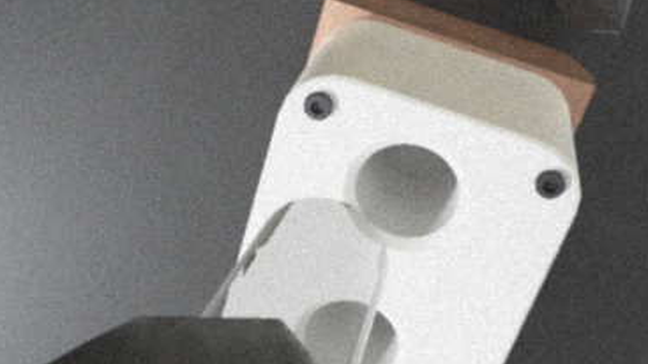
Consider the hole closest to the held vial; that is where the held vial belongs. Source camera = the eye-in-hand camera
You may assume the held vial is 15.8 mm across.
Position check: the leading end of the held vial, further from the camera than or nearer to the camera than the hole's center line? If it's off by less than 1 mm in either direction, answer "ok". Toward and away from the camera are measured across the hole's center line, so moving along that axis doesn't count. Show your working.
Tip at [322, 256], hole at [405, 196]
Gap along the axis ≈ 33.9 mm
Pushed straight in, it lands at [365, 142]
Its miss has a component of 39.8 px nearer to the camera
Scale that way ≈ 5.89 px/mm
Offset = 39.8 / 5.89 = 6.8 mm
Answer: nearer
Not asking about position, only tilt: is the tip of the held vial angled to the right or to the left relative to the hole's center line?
right
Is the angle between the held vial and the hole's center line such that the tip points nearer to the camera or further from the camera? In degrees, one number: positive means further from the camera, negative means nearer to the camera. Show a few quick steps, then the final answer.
Tip at [322, 256]
10 mm back along its center line: [304, 294]
If it were straight, that would be at [305, 302]
The difference has a component of 7.1 px nearer to the camera
At about 7.63 px/mm, that's 7.1 / 7.63 = 0.9 mm
Its rear end leans asin(0.9 / 10) = 5° that way, so its tip points further from the camera
Answer: +5
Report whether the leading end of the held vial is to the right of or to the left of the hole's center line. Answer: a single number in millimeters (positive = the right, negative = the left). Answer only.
-8.3
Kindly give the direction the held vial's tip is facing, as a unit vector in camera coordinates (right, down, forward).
[0.22, -0.33, 0.92]
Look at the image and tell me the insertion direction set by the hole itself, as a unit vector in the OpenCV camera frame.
[0.21, -0.42, 0.88]
